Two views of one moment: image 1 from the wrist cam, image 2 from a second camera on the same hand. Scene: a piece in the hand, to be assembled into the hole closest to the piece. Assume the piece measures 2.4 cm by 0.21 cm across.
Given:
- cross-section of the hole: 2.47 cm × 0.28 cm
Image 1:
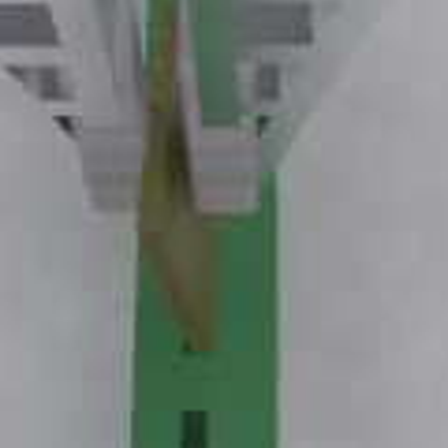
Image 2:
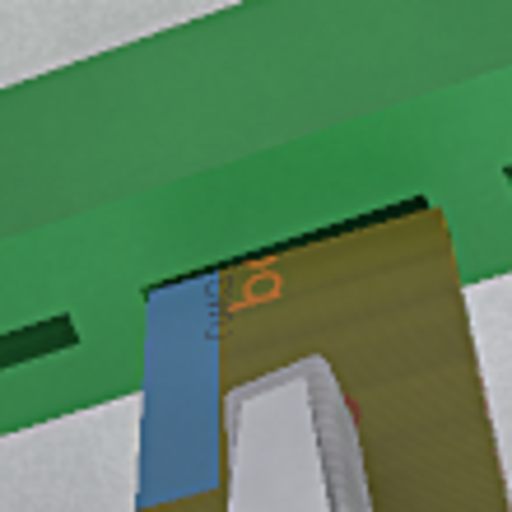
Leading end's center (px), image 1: [210, 252]
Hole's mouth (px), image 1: [197, 250]
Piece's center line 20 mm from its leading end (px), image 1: [180, 169]
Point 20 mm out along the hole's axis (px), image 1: [190, 161]
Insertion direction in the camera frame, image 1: [0.00, 0.46, 0.89]
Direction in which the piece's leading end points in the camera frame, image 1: [0.12, 0.42, 0.90]
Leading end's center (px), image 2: [297, 259]
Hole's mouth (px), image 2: [286, 257]
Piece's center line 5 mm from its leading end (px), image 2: [301, 311]
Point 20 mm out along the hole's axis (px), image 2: [277, 465]
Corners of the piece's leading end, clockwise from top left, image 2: [148, 290], [440, 204], [449, 227], [157, 313]
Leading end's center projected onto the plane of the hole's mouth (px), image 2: [298, 234]
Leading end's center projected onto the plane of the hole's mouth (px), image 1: [211, 263]

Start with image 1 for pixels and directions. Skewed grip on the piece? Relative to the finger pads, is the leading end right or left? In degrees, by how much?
7° right

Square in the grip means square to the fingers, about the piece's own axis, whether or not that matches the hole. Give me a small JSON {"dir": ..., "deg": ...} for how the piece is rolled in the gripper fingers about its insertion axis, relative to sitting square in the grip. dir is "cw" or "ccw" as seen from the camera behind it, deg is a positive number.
{"dir": "cw", "deg": 4}

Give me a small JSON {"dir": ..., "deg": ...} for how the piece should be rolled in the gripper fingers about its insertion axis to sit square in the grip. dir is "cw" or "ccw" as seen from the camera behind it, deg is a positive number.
{"dir": "ccw", "deg": 4}

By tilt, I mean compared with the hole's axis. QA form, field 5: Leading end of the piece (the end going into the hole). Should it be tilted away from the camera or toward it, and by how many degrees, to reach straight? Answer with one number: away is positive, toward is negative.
-2°

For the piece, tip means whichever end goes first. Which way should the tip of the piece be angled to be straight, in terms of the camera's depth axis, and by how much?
Toward the camera, 2°

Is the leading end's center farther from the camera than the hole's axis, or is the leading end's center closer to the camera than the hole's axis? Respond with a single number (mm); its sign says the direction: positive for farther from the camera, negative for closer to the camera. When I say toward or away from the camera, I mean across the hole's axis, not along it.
-2

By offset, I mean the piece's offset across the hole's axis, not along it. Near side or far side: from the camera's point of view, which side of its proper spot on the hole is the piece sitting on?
Near side

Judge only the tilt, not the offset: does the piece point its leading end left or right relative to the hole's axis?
Right

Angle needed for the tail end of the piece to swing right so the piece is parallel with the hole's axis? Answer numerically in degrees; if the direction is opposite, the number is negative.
7

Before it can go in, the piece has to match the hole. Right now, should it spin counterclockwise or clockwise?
counterclockwise

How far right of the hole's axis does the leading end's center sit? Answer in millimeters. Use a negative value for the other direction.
1

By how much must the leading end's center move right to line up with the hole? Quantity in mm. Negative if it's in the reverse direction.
-1

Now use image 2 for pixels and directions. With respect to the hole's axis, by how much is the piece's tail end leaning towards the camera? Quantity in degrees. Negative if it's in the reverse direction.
-5

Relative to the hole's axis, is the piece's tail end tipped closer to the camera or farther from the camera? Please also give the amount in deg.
5° farther
